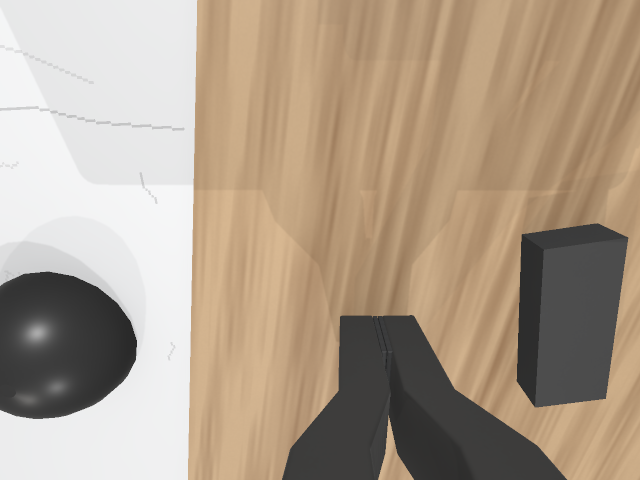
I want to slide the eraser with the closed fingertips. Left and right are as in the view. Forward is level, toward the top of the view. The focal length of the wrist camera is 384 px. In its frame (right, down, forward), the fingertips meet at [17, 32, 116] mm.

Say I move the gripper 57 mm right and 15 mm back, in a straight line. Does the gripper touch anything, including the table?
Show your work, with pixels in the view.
Path of the gripper's tip: [375, 344] to [552, 382]
Height above the table: 7 mm to 7 mm
After 37 mm, a finger hits the eraser at [538, 352].
Answer: Yes

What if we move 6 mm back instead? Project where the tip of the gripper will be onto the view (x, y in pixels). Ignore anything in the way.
[374, 360]

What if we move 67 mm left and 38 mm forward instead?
[131, 225]

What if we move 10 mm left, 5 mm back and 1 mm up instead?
[342, 360]

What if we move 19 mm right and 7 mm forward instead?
[441, 324]
